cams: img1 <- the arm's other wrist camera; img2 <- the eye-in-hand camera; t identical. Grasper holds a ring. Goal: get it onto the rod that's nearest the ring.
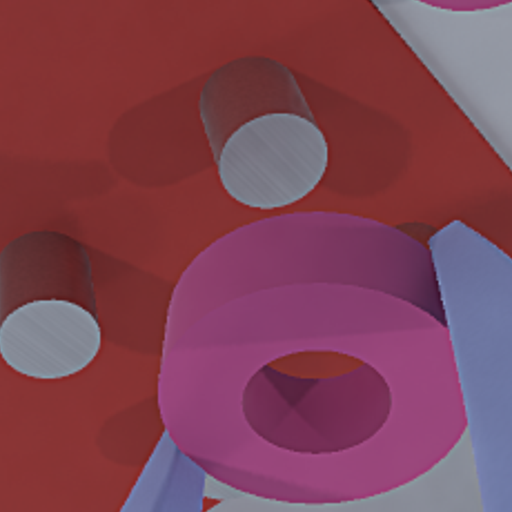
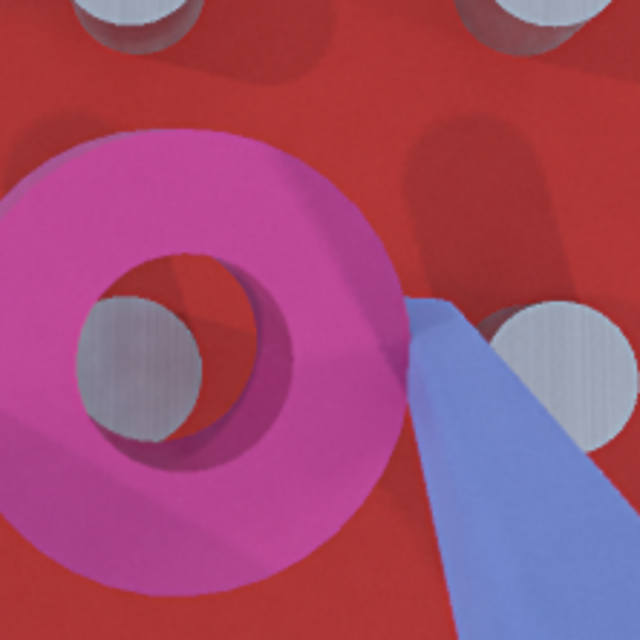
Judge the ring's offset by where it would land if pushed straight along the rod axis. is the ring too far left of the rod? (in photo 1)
yes

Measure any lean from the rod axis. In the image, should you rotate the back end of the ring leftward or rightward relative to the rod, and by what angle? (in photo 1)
Rightward, 13.1°

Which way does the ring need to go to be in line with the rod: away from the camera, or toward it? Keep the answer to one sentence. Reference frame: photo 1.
It needs to go toward the camera.

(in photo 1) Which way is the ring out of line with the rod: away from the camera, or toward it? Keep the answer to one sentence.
It is out of line away from the camera.

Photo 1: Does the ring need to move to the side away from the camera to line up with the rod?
No
